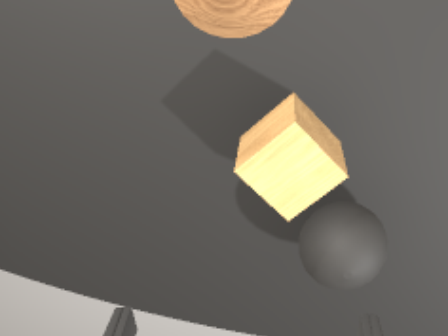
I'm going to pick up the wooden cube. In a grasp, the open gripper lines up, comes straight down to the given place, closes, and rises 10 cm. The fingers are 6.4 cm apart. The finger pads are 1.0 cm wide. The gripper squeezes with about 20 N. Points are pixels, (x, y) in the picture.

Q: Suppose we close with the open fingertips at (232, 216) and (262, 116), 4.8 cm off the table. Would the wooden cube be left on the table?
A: Yes.
